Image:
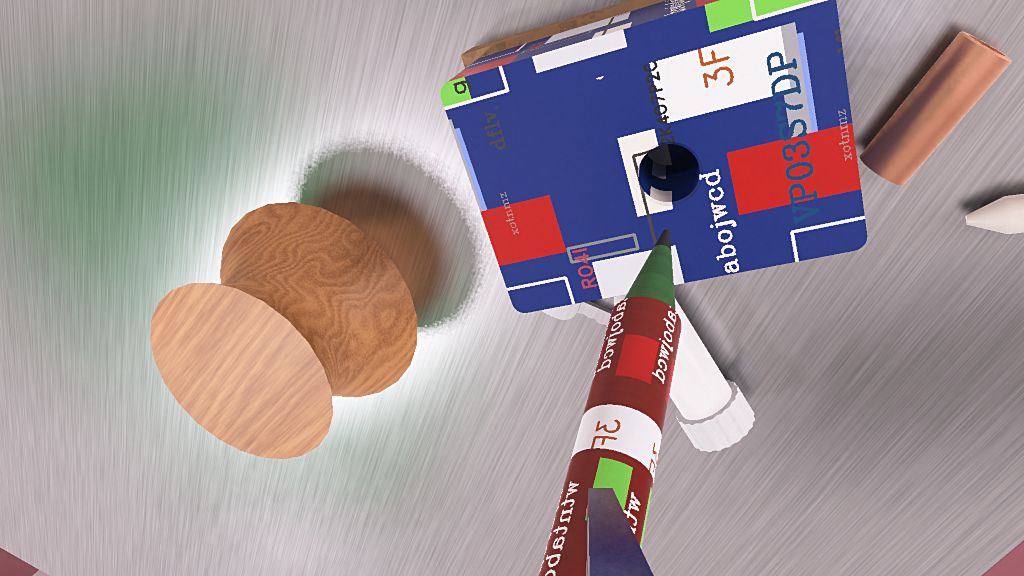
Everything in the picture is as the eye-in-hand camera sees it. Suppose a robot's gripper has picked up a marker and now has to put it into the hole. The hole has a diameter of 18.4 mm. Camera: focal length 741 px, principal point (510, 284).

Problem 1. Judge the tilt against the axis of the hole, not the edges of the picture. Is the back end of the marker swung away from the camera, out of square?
Yes
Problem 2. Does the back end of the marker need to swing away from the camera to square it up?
No
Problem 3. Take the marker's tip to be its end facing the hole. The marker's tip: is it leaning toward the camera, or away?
toward
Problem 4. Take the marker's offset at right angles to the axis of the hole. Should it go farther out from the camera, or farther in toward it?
Farther in toward the camera, 4.3 mm.
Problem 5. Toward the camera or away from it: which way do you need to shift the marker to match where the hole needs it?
Toward
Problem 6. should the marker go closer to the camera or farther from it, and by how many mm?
closer to the camera, 4.3 mm
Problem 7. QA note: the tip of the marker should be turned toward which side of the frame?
Left
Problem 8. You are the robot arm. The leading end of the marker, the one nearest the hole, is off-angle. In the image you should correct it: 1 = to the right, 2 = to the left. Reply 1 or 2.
2
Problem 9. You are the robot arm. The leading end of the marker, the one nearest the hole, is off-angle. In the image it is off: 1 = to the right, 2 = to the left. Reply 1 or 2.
1
